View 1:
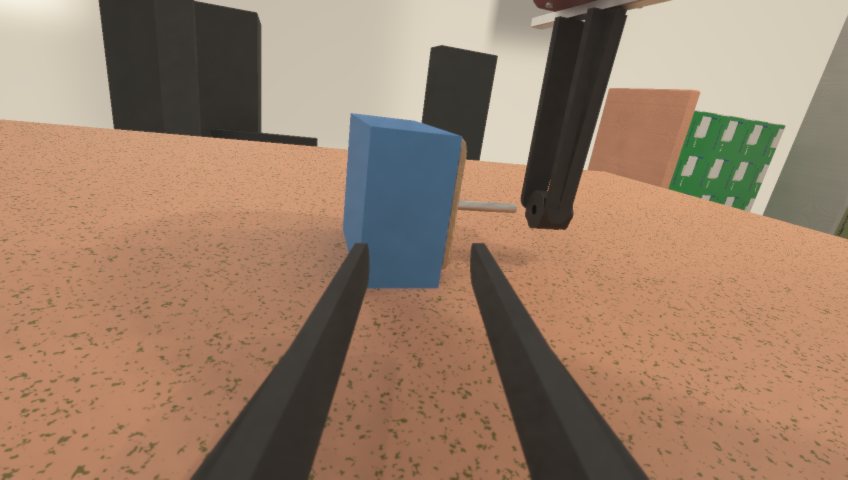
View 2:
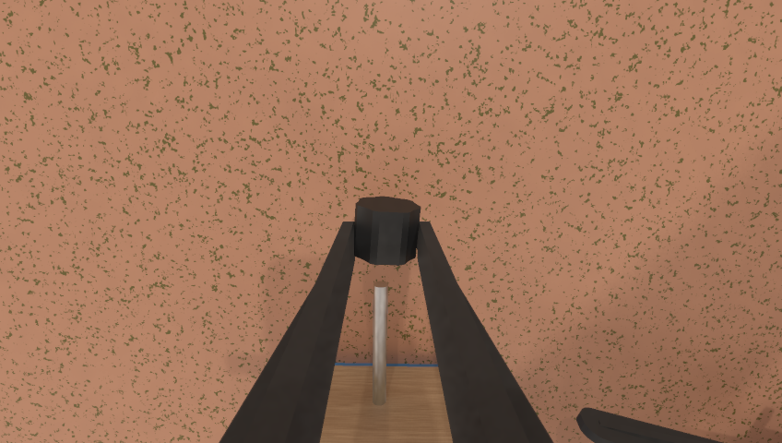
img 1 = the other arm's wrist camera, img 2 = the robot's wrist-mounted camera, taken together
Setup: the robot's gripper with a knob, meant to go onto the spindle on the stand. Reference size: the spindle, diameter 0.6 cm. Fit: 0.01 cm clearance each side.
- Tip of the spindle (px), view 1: (514,208)
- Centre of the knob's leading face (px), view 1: (534,209)
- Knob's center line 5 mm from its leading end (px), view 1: (541,210)
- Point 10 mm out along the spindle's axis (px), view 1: (528,209)
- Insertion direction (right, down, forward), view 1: [-0.96, -0.03, -0.28]
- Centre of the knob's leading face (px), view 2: (384,253)
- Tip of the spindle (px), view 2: (380,284)
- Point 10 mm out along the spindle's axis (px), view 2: (381,261)
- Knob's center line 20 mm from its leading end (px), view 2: (388,204)
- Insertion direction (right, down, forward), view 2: [-0.02, 0.96, 0.28]
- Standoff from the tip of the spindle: 13.4 mm
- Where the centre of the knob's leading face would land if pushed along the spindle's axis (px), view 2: (383,284)
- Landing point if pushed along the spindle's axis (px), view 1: (515,208)

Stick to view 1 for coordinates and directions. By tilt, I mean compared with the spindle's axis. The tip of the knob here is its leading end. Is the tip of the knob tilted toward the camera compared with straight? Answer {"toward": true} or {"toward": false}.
{"toward": false}

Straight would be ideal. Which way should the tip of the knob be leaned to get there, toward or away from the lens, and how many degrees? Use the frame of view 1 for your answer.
Toward the lens, 3°

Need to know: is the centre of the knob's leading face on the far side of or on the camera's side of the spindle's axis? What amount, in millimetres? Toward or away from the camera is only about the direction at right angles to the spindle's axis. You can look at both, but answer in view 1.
Camera's side, 1.2 mm
